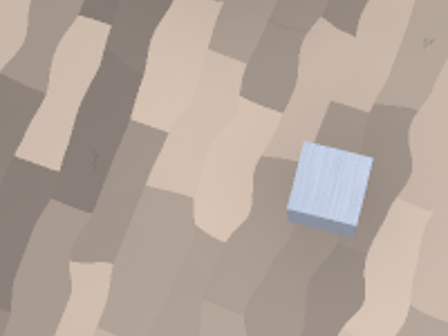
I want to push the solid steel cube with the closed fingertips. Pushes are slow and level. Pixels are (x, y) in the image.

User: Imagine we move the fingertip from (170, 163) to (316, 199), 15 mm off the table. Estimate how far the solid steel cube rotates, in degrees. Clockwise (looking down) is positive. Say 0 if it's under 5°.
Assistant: -32
